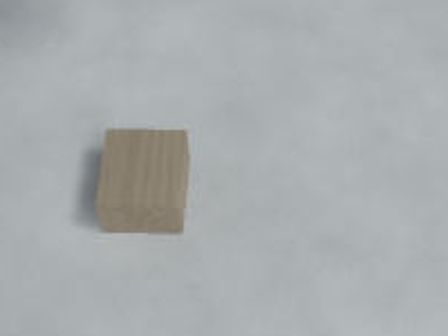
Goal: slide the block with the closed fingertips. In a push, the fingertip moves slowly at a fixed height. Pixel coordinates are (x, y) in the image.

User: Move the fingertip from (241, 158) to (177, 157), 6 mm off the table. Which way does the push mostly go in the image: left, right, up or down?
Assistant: left

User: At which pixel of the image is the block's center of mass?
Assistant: (144, 181)

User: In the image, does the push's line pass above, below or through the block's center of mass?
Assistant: Above it

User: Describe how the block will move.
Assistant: It slides, and turns counterclockwise by about 15° (seen from above).
